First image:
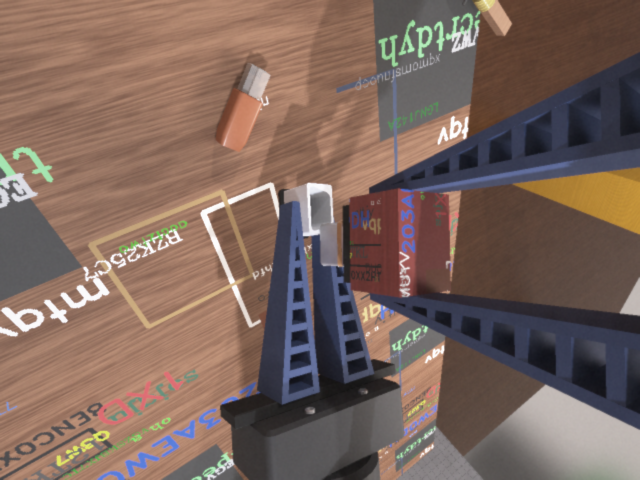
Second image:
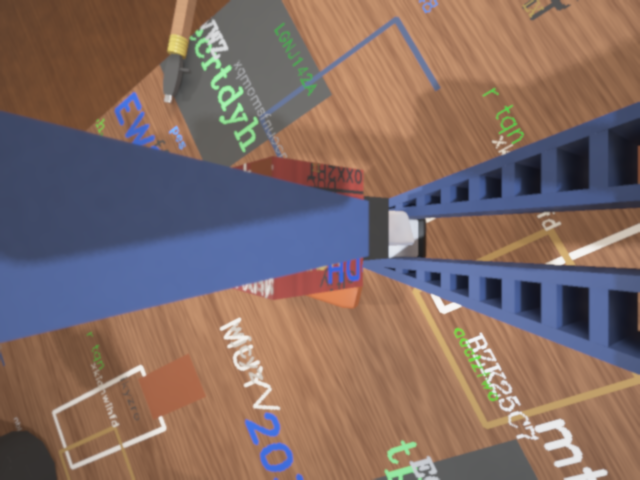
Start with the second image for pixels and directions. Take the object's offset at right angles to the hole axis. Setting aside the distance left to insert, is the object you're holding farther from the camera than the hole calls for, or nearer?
Nearer
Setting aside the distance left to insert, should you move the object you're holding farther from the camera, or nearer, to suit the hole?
Farther
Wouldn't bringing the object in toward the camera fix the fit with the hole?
No
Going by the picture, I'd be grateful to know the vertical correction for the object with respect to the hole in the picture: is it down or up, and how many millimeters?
Down, 4 mm
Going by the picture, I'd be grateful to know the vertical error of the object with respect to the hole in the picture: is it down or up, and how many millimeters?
Up, 4 mm
